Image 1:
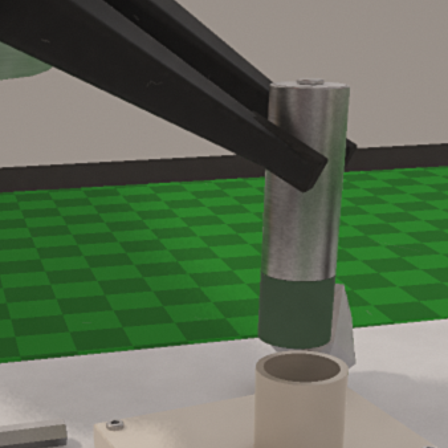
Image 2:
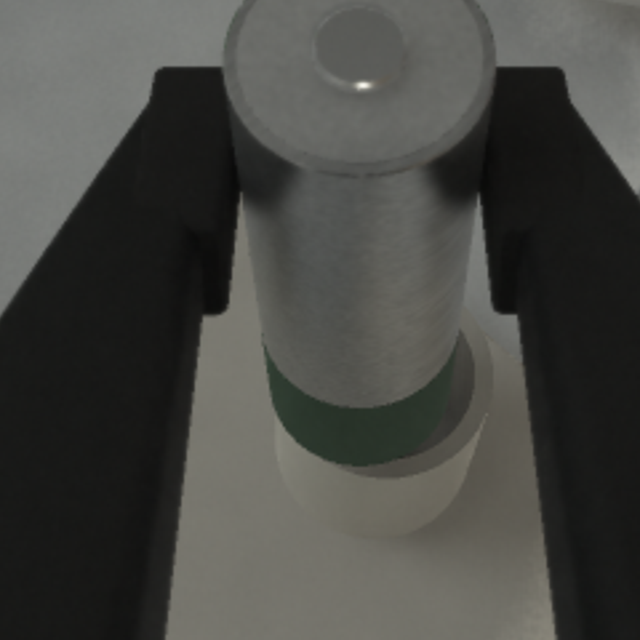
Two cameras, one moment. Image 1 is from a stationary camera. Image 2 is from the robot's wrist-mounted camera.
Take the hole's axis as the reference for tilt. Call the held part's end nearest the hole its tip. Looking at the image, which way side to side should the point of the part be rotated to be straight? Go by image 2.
Left
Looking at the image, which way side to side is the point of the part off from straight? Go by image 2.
Right
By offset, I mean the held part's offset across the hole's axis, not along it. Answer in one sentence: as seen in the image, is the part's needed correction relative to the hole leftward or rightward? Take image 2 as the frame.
Its needed correction is rightward.
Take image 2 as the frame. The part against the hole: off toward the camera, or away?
toward the camera
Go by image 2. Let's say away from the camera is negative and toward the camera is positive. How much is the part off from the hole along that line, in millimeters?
+4.1 mm
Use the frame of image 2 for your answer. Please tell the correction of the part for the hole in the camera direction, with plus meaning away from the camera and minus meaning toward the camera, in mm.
+4.1 mm
